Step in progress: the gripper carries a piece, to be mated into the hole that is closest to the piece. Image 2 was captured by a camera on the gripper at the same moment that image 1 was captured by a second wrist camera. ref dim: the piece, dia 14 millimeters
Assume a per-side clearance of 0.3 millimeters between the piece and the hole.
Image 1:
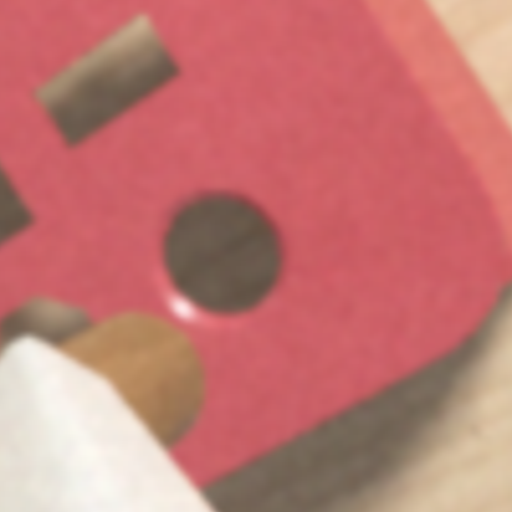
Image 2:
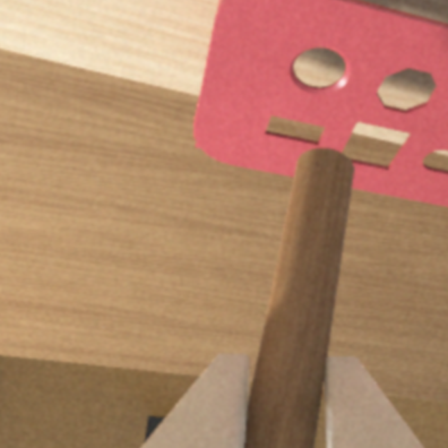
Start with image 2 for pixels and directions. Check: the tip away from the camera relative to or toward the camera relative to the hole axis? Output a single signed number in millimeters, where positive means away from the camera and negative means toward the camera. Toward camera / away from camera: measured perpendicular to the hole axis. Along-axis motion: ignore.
-5
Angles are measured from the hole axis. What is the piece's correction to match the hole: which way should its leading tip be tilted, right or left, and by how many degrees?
Left, 8.1 degrees
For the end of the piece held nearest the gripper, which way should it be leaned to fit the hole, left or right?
right
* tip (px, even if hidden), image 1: (138, 381)
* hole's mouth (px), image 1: (217, 259)
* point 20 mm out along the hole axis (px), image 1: (164, 299)
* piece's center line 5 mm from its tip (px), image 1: (126, 390)
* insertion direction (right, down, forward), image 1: [0.42, -0.22, 0.88]
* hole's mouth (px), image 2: (320, 71)
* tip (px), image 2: (326, 163)
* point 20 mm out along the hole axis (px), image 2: (320, 125)
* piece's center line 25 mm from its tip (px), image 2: (311, 251)
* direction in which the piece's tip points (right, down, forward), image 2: [0.17, -0.87, 0.47]
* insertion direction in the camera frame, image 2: [0.02, -0.88, 0.48]
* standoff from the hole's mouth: 37 mm
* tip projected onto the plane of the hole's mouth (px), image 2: (325, 57)
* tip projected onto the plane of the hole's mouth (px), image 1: (241, 294)
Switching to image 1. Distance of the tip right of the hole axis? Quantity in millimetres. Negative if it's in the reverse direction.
3
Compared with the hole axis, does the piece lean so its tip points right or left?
left
